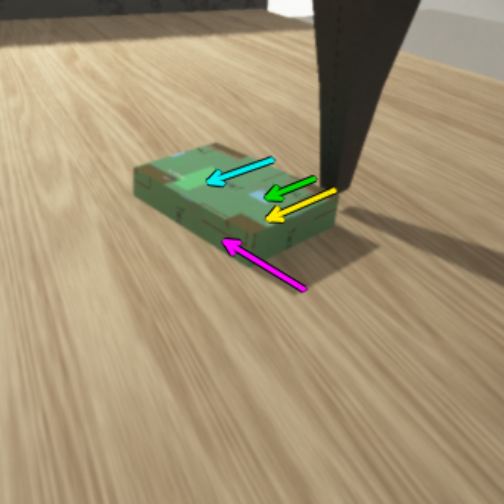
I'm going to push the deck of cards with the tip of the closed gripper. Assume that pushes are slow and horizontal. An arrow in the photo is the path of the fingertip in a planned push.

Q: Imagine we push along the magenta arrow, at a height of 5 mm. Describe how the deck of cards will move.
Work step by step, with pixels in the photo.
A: The push goes from (303, 289) to (225, 241).
In the photo, it goes mostly left.
The center of mass is at (229, 195). Projected to the push's height, it's at (229, 201).
The push's line passes below the center of mass.
Pushing left, below the center of mass, turns it clockwise.
Answer: It slides, and turns clockwise by about 10° (seen from above).
